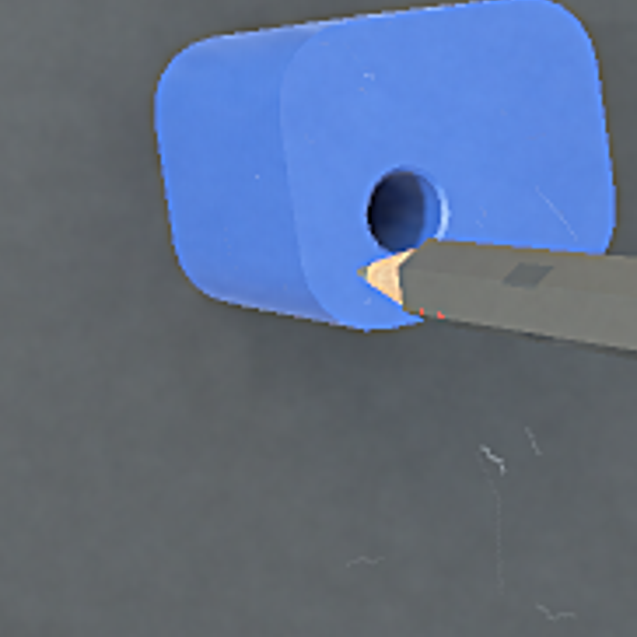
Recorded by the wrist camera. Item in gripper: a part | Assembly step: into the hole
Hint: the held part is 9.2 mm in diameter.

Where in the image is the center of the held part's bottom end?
(361, 271)
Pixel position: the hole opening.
(407, 213)
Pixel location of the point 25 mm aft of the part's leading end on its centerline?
(471, 286)
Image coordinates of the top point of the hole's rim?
(411, 171)
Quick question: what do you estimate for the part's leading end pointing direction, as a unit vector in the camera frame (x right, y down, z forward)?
[-0.49, -0.01, 0.87]
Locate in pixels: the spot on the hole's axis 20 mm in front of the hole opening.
(490, 220)
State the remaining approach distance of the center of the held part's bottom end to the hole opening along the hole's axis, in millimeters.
11.1 mm
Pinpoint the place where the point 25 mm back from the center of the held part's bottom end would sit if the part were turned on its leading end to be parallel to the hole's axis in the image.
(470, 287)
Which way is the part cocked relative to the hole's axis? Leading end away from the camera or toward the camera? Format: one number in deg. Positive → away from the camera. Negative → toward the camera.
0
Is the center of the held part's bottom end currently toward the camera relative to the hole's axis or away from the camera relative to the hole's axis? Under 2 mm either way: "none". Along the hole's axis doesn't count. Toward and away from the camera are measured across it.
Toward
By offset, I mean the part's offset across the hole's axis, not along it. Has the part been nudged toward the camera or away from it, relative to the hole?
Toward it
